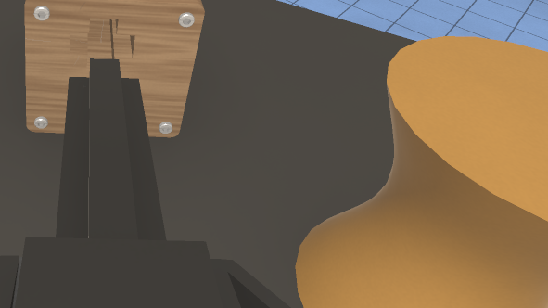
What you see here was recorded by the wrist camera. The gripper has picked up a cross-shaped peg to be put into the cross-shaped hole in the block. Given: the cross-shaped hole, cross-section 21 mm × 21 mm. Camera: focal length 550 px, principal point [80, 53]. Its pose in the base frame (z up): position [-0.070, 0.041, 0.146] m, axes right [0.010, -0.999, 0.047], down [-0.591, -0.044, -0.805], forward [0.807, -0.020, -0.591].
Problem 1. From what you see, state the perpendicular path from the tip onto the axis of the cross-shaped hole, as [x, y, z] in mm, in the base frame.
[0.0, 0.0, 0.2]
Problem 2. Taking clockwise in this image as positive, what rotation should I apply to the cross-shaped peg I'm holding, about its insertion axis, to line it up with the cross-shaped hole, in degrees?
+2°
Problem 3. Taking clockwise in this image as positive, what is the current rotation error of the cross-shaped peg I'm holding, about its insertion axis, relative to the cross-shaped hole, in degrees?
-2°
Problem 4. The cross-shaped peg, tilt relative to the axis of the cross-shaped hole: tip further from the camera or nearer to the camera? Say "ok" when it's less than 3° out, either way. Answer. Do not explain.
further
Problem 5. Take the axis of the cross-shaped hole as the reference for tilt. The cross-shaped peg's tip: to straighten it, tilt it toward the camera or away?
Toward, by 12°.
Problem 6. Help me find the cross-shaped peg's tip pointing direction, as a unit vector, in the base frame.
[0.98, -0.02, -0.20]
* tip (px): [103, 90]
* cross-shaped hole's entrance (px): [101, 45]
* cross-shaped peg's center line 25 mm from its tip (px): [105, 136]
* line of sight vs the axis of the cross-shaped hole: 35°
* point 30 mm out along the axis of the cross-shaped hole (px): [104, 106]
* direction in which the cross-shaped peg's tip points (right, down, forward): [0.02, -0.41, 0.91]
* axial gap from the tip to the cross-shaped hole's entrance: 22.6 mm
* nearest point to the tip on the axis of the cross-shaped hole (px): [103, 89]
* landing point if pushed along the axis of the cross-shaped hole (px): [101, 45]
